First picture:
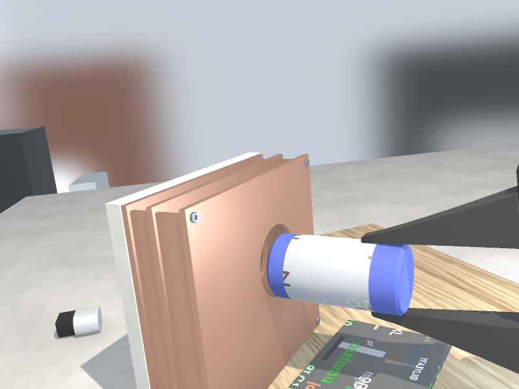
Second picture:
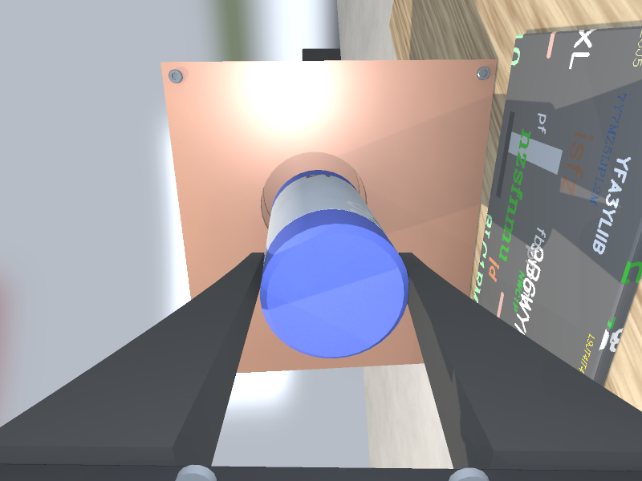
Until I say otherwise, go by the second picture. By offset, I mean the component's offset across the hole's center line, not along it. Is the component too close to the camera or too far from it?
Too far
